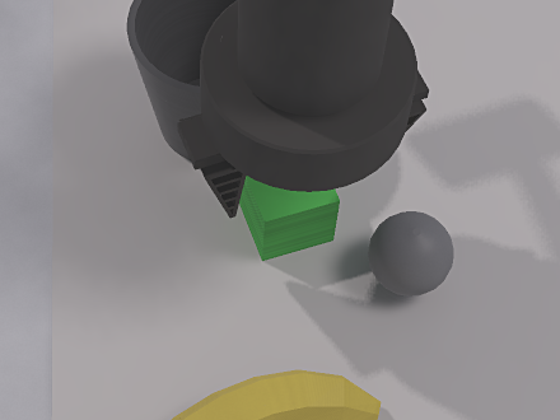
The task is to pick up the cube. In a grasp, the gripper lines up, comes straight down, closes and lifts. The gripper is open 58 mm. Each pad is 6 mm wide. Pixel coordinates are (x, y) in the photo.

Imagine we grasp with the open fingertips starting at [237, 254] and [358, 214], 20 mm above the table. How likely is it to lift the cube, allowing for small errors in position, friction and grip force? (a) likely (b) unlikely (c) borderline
c
